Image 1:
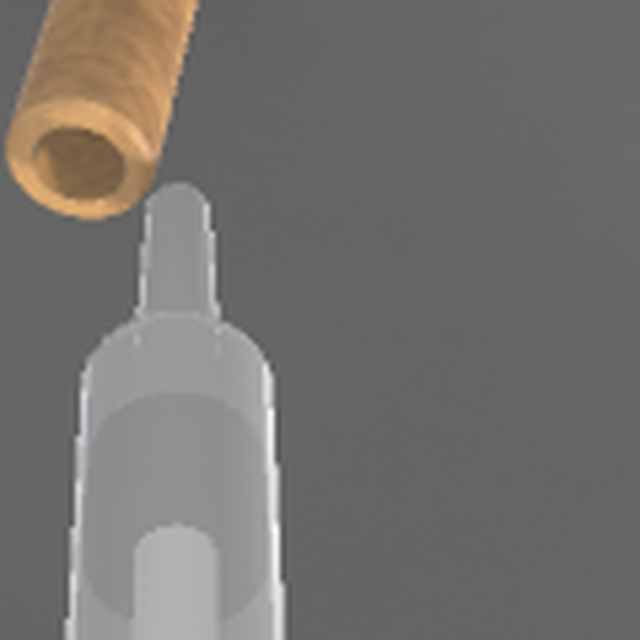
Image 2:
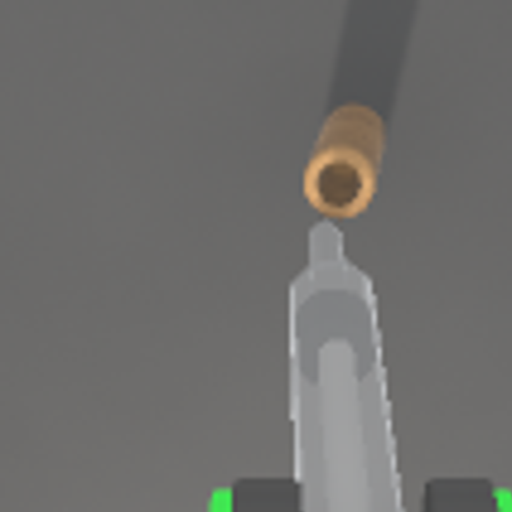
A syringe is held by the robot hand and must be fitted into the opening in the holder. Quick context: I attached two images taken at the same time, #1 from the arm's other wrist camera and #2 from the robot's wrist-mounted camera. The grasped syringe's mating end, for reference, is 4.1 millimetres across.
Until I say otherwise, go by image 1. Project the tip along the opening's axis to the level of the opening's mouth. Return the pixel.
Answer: [179, 203]

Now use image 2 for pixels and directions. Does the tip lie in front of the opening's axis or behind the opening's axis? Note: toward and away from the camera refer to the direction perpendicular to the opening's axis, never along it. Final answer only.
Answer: behind

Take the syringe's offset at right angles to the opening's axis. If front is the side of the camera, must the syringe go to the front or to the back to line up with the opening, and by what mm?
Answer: To the front, 5.8 mm.

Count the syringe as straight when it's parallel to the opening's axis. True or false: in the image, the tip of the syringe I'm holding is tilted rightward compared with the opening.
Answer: False

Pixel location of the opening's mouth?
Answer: [338, 184]

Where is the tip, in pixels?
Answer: [325, 234]

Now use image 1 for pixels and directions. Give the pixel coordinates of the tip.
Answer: [178, 209]

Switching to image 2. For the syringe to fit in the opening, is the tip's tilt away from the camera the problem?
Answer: No

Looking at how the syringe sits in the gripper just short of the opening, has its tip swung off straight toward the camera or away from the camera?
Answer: Its tip has swung 6° toward the camera.

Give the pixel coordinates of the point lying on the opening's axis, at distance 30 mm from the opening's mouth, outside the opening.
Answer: [309, 282]

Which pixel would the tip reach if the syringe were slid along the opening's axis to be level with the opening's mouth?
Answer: [325, 232]

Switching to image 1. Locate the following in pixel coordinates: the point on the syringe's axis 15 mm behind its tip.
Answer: [177, 397]

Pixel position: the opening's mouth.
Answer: [78, 164]

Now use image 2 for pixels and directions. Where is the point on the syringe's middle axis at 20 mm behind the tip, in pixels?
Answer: [333, 325]
